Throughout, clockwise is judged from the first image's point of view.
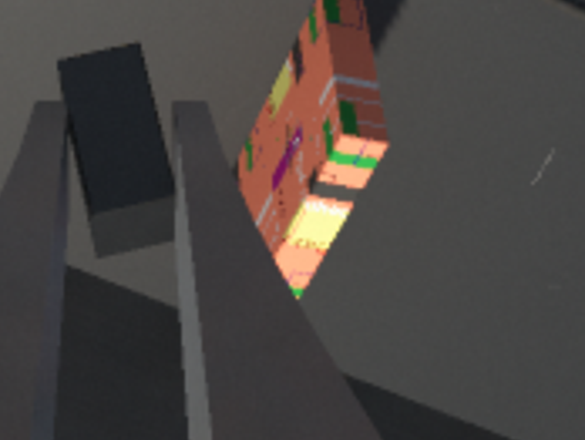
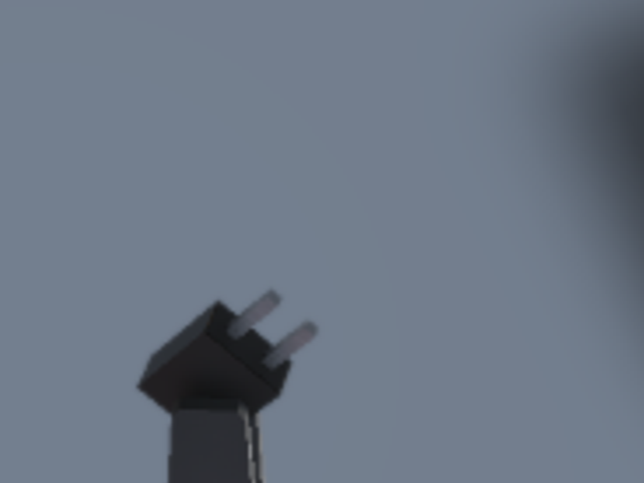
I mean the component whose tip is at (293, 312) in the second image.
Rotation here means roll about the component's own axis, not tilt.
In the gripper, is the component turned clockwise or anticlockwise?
Anticlockwise
